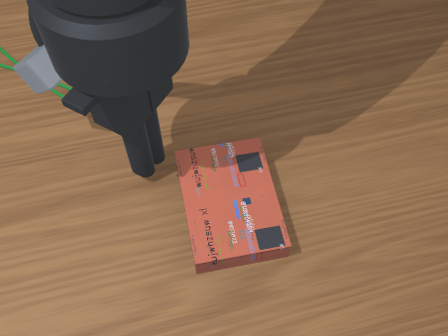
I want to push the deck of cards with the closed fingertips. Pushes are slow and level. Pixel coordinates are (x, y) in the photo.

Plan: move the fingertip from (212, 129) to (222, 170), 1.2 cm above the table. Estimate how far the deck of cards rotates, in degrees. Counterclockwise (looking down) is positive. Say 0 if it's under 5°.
0

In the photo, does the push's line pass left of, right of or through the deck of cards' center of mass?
Through it
